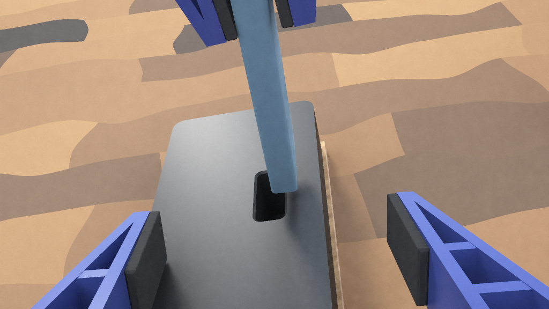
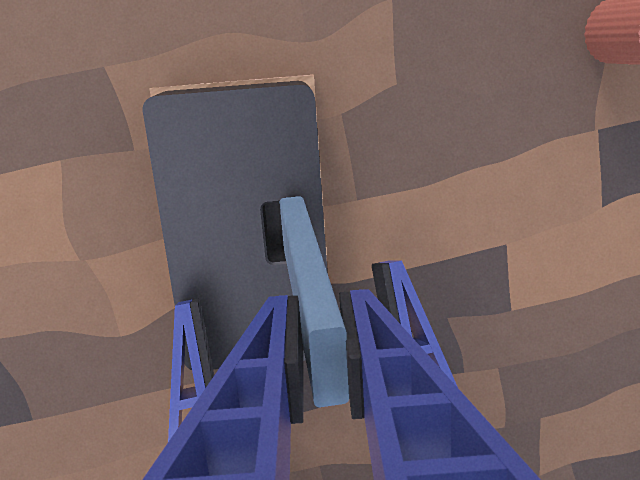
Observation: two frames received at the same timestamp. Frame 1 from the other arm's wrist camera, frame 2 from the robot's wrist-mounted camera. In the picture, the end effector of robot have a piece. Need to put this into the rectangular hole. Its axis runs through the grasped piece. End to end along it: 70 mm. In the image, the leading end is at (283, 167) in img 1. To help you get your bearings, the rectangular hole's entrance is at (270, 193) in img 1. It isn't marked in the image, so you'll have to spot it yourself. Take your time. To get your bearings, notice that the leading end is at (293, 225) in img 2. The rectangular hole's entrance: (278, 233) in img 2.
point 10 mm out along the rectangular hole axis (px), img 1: (262, 167)
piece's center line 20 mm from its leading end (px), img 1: (273, 113)
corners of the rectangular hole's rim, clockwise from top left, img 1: (256, 173), (284, 169), (284, 216), (254, 220)
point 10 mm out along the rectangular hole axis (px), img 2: (278, 243)
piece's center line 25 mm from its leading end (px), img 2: (303, 263)
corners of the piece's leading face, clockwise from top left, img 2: (279, 198), (303, 195), (307, 251), (284, 254)
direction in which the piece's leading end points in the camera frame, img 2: [-0.14, -0.41, 0.90]
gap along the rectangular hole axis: 6 mm
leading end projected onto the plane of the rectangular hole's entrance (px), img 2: (293, 220)
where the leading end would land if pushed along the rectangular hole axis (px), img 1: (287, 182)
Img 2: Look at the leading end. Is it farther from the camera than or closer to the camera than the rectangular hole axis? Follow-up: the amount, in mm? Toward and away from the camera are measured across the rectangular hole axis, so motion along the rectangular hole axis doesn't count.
4 mm closer
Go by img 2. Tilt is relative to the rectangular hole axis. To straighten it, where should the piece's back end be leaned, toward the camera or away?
It should be leaned toward the camera.
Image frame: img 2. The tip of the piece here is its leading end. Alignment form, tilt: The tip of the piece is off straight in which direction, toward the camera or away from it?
The tip is off straight by 6° toward the camera.
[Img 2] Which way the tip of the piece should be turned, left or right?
It should be turned to the right.
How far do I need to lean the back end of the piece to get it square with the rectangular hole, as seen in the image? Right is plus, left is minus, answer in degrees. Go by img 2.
-4°
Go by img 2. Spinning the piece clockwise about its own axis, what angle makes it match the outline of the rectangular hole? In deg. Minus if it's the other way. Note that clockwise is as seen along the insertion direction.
0
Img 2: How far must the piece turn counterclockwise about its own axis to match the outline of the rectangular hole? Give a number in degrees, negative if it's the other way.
0
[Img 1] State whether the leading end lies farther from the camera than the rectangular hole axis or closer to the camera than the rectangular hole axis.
farther
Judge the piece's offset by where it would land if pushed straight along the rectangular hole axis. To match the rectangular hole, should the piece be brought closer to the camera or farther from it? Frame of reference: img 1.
Closer
